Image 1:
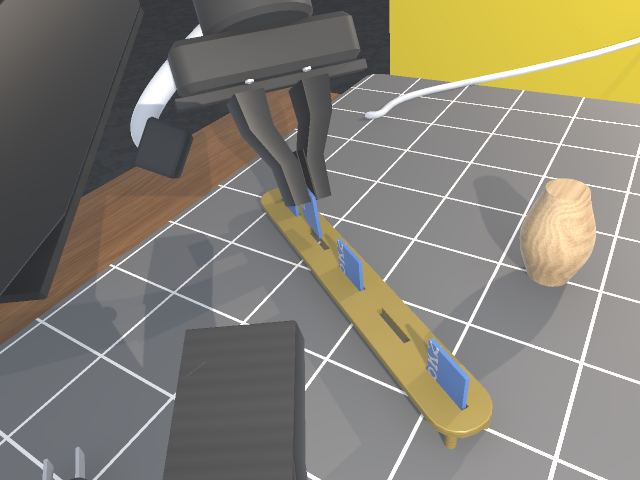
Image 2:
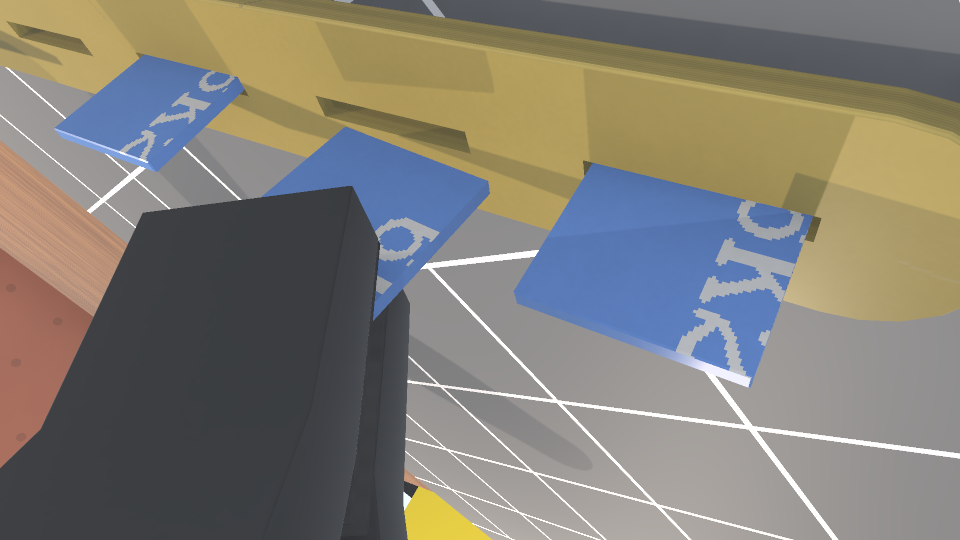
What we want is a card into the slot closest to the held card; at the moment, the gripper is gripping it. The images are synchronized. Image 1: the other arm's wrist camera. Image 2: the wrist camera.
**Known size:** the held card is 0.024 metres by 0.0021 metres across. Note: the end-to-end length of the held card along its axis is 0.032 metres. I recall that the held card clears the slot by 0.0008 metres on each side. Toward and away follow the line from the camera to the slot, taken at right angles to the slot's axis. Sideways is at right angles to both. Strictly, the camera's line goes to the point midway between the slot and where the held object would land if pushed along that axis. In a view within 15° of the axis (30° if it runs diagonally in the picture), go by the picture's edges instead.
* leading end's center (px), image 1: x=313, y=227
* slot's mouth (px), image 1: x=317, y=238
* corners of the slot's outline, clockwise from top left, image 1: x=306, y=229, x=311, y=227, x=330, y=248, x=324, y=250
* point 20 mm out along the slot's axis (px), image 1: x=314, y=211
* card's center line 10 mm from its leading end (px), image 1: x=310, y=215
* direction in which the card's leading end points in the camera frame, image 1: [0.13, 0.72, 0.68]
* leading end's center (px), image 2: x=414, y=157
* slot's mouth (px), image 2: x=389, y=123
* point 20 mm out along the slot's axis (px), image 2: x=300, y=226
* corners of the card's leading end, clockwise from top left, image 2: x=346, y=125, x=489, y=180, x=490, y=192, x=350, y=137
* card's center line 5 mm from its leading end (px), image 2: x=390, y=180
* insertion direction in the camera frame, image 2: [0.49, -0.74, 0.45]
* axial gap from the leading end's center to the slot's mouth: 4 mm
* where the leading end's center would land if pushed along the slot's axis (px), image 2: x=431, y=136
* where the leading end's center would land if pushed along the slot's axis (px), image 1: x=313, y=232
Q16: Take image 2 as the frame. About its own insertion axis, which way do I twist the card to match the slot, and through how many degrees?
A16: Counterclockwise, through 2 degrees.
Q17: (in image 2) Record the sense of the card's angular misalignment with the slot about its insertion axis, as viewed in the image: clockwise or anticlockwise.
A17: clockwise
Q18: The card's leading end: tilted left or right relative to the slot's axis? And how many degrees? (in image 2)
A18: 6° right
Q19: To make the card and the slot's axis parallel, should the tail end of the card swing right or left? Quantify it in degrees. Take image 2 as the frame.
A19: 6° right
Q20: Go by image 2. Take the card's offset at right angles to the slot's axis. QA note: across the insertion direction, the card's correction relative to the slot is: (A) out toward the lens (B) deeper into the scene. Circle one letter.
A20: B
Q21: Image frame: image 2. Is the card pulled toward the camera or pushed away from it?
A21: pulled
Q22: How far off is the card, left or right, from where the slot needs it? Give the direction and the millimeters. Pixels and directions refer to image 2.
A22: 5 mm right
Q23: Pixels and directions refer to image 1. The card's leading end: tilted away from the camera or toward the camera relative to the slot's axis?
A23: away
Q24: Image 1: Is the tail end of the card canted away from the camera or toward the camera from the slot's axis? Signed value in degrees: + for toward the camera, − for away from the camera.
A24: 6
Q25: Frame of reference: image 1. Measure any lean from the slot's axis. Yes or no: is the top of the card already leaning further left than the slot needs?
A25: yes
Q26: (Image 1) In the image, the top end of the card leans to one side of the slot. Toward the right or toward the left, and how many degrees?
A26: Toward the left, 3°
